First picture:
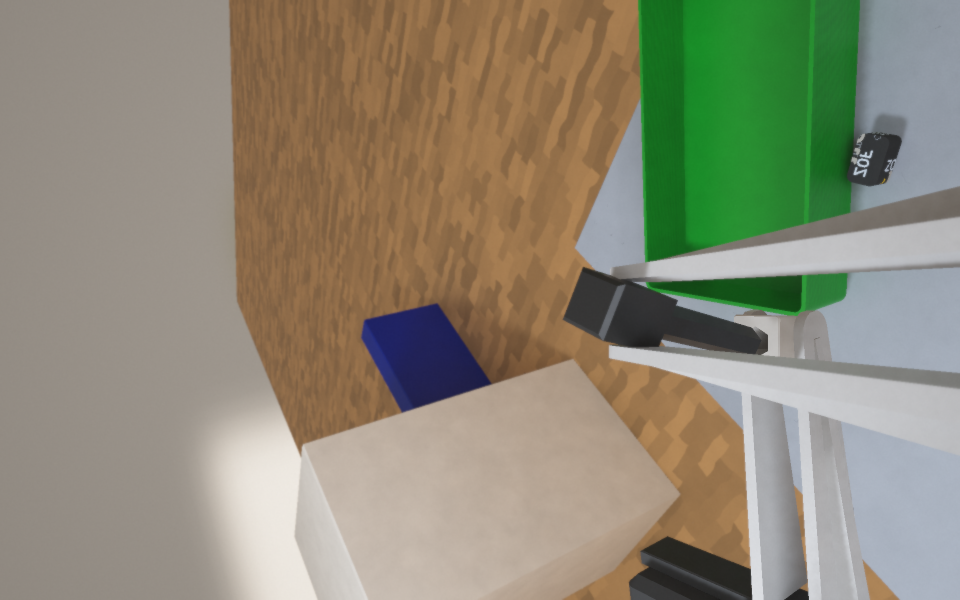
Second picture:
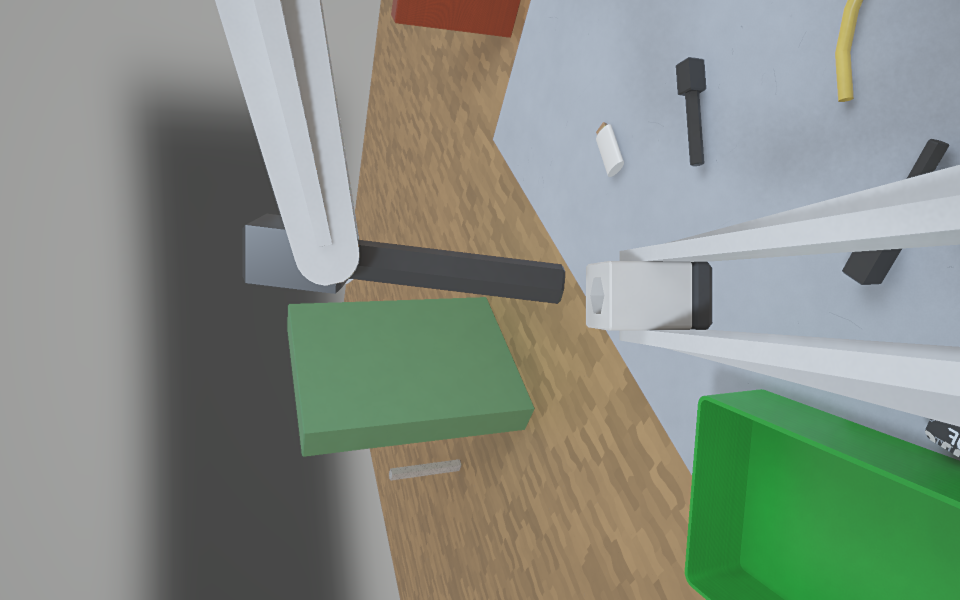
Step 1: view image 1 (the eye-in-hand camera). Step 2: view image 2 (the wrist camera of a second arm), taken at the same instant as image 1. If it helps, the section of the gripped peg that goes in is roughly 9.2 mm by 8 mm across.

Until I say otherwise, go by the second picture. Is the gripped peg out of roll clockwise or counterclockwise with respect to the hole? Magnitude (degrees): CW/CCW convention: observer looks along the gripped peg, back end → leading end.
19 degrees clockwise

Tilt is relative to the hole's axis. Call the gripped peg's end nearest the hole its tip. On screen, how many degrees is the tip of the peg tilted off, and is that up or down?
7°, down

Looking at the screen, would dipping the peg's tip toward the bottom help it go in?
No

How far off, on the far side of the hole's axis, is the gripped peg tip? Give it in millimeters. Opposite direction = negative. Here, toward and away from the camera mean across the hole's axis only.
0.1

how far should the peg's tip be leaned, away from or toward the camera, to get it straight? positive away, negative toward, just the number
+8°

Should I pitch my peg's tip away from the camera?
Yes.

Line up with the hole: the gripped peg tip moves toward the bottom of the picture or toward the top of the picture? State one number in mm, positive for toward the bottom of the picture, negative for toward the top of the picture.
2.5

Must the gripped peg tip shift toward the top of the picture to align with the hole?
no

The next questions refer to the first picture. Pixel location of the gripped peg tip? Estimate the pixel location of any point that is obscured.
[746, 342]

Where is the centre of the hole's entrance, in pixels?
[755, 342]

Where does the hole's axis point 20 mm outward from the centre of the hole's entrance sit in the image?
[712, 342]

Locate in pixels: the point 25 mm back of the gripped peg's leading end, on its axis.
[700, 330]

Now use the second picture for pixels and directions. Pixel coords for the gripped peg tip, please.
[562, 284]

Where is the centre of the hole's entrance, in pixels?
[597, 295]

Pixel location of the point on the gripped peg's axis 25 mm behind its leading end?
[451, 270]

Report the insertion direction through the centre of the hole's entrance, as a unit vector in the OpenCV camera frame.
[0.99, 0.00, 0.14]

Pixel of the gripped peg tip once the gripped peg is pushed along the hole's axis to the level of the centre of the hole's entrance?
[596, 284]

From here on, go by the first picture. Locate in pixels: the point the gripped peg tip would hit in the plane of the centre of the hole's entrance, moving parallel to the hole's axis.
[763, 342]

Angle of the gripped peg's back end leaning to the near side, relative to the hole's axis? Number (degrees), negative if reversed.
8

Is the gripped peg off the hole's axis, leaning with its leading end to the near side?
no
